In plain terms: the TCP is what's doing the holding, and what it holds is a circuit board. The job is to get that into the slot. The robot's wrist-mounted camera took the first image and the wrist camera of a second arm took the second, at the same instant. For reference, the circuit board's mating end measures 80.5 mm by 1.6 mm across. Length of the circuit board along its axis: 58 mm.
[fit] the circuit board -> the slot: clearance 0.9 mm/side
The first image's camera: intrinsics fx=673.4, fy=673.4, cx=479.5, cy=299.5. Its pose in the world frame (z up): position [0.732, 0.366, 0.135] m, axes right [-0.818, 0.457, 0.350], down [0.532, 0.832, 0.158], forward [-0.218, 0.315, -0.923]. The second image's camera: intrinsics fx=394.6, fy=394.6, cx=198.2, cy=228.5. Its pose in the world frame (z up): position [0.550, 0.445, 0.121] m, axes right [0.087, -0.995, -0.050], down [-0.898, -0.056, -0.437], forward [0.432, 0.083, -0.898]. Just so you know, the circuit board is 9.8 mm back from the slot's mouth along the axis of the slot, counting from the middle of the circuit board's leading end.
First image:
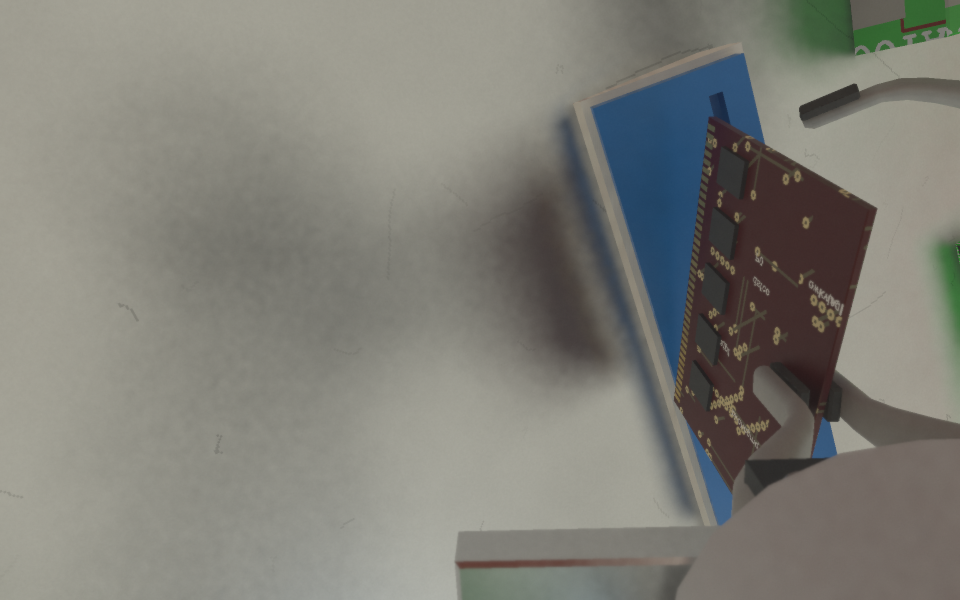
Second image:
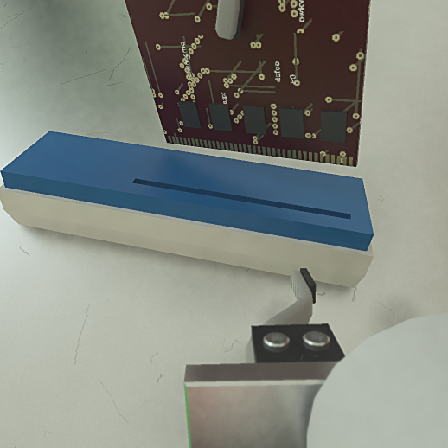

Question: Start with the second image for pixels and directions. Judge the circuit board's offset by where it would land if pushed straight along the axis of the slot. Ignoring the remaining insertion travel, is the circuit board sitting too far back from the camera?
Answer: Yes.
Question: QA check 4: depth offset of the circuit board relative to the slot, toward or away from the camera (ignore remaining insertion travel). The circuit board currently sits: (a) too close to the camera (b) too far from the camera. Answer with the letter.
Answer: b
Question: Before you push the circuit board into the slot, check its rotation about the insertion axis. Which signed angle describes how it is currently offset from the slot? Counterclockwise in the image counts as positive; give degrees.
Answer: -17.4°
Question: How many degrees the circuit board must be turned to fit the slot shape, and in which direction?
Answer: 17.4° counterclockwise
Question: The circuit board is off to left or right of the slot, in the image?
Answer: Right
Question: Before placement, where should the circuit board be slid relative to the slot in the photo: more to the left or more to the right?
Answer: It should be slid more to the left.
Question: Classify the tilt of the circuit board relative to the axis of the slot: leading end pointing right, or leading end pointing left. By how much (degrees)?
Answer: 13.6° right
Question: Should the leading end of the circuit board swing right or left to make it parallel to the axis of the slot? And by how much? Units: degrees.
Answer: 13.6° left
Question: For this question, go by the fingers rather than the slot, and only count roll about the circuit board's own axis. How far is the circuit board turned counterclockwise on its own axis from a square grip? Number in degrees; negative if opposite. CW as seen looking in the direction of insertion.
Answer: -1.4
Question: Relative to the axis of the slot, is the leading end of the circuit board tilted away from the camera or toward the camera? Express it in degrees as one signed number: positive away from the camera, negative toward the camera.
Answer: +6.5
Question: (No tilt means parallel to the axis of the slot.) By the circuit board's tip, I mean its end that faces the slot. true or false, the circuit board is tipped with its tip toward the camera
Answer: false
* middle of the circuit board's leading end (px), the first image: (691, 274)
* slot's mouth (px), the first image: (753, 245)
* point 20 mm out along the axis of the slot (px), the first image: (780, 266)
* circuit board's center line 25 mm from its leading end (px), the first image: (736, 324)
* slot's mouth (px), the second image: (238, 198)
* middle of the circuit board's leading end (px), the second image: (250, 152)
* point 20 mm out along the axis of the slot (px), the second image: (244, 149)
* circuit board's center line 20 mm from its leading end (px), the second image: (244, 105)
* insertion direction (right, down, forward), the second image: [-0.05, 0.78, 0.62]
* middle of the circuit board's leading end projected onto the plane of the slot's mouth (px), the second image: (247, 174)
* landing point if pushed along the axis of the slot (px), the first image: (683, 263)
